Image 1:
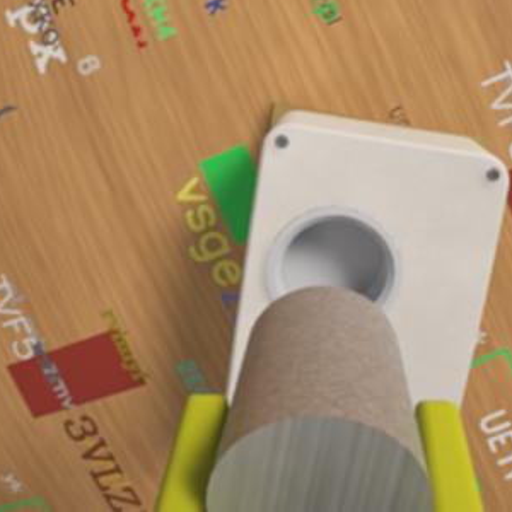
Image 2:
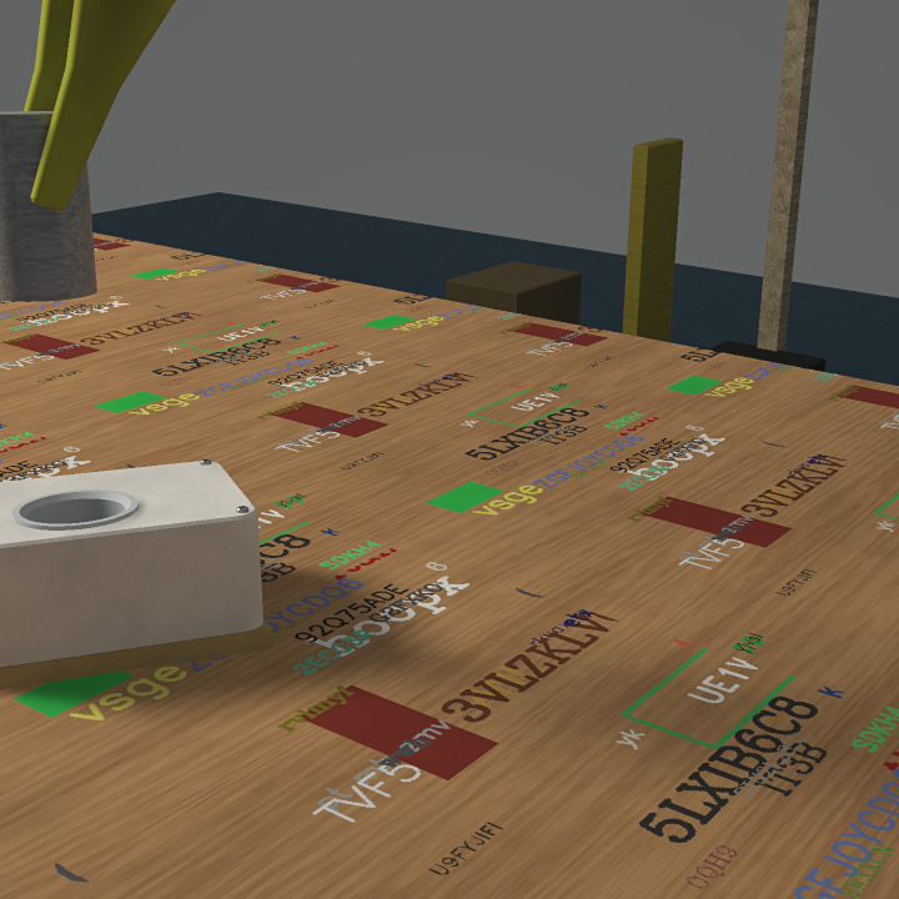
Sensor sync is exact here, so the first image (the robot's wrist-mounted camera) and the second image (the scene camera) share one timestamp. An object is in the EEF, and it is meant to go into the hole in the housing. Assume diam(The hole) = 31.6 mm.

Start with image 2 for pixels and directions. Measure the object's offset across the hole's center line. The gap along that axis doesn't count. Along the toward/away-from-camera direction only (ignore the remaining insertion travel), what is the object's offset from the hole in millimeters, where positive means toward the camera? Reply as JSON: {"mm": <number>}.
{"mm": 3.6}
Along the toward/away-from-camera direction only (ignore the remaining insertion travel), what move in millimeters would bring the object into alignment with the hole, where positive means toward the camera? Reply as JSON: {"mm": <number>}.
{"mm": -3.6}
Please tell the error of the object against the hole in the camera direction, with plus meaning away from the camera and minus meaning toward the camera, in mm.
-3.6 mm
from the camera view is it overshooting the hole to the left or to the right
to the left
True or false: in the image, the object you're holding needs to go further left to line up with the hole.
False
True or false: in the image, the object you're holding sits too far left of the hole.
True
